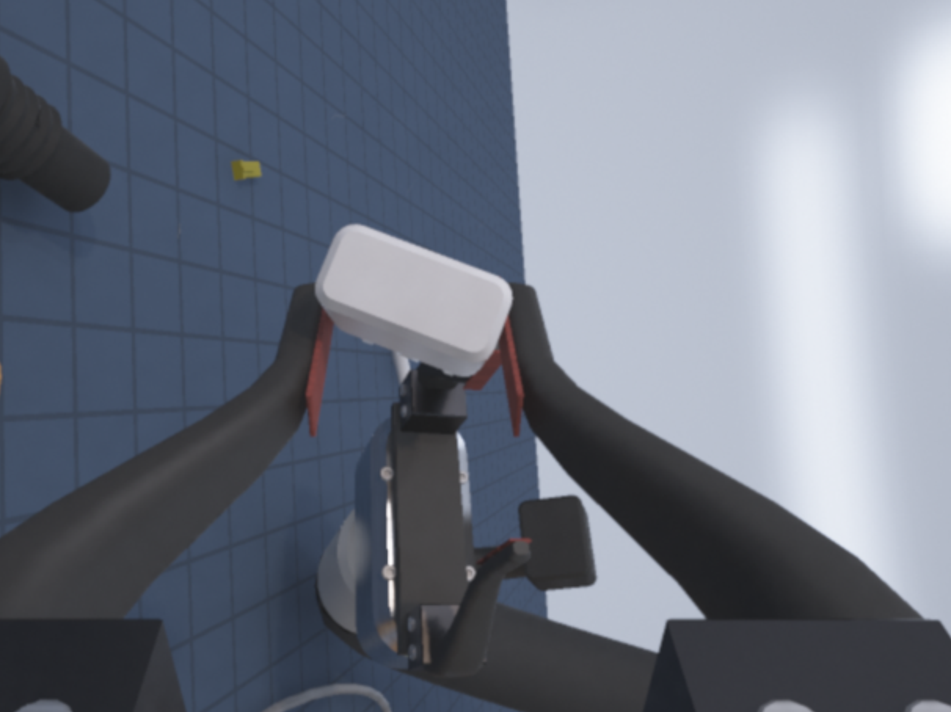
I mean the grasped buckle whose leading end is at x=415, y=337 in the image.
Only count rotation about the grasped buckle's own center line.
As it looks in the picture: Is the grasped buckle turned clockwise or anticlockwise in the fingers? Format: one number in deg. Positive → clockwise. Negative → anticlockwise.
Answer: 21

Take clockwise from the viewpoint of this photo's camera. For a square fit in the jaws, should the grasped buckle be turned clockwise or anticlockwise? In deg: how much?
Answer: 21 degrees anticlockwise

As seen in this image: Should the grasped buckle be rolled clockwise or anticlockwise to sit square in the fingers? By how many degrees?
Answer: 21 degrees anticlockwise
